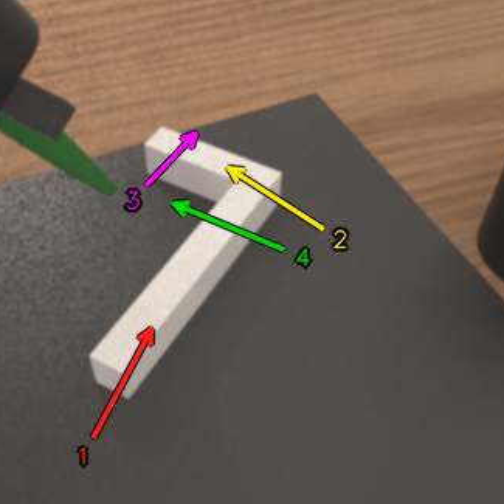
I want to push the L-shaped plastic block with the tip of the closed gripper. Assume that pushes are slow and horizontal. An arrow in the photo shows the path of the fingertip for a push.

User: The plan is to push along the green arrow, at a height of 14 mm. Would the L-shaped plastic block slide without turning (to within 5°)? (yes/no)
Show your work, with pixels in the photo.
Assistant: The push goes from [282, 249] to [174, 203].
In the photo, it goes mostly left.
The center of mass is at [197, 237].
The push's line passes above the center of mass.
Pushing left, above the center of mass, turns it counterclockwise.
Answer: no
